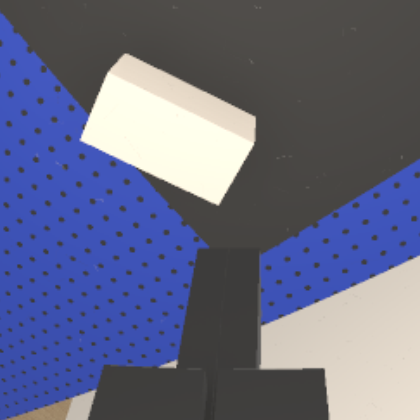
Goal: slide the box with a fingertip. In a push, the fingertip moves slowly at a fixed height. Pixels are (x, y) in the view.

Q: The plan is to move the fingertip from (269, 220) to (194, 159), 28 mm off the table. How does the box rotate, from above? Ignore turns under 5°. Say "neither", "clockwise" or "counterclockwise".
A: neither
